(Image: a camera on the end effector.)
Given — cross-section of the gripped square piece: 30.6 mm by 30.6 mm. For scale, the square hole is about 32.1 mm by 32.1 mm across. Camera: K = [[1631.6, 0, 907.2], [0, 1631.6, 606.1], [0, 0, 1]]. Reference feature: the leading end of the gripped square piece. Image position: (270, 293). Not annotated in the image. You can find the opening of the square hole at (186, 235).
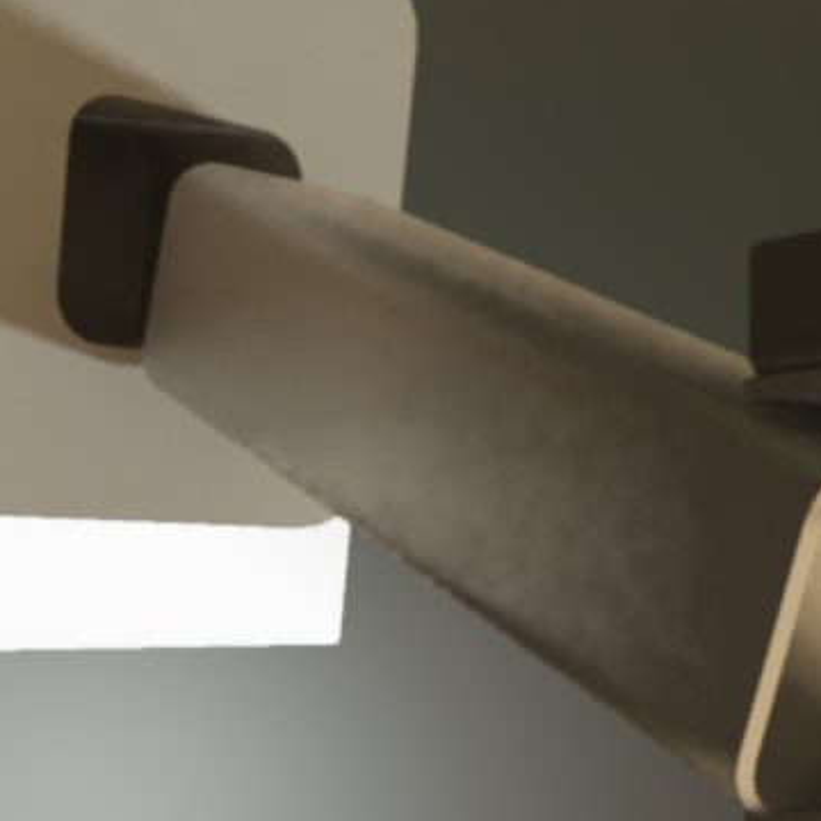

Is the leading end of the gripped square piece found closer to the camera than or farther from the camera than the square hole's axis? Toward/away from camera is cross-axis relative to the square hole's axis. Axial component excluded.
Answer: Farther

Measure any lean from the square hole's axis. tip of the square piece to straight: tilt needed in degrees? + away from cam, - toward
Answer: -5°

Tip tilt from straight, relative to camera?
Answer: 5° away from the camera.

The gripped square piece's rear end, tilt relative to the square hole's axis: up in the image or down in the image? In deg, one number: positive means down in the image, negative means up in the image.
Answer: 11
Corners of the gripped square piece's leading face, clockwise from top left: (180, 161), (391, 208), (349, 409), (141, 384)
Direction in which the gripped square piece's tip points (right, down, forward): [-0.68, -0.36, 0.64]
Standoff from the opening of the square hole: 12 mm
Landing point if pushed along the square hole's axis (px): (223, 289)
